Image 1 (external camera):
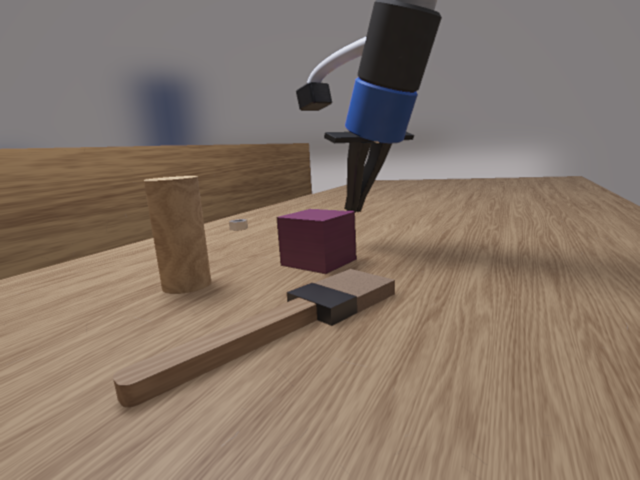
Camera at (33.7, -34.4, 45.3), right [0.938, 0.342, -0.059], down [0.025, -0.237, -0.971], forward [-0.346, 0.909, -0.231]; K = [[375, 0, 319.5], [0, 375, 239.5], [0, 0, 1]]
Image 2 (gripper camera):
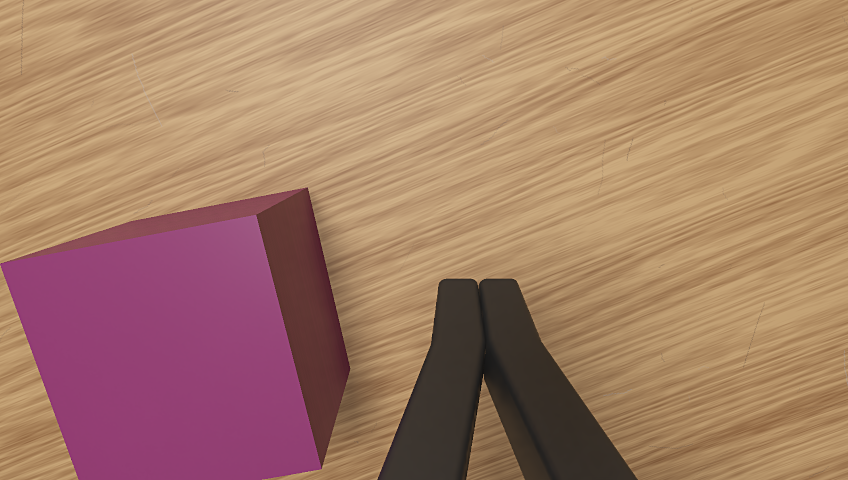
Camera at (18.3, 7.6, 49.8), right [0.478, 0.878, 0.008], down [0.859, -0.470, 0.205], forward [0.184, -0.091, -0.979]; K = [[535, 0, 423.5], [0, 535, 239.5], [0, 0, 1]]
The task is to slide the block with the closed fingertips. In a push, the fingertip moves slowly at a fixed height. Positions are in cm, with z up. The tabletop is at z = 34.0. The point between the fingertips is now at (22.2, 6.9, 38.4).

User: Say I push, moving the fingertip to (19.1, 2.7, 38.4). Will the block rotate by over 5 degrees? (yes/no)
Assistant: yes

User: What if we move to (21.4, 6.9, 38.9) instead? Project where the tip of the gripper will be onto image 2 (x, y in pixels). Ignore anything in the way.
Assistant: (461, 277)

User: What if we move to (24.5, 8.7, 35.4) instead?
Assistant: (559, 305)

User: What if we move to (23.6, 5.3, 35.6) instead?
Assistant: (438, 337)
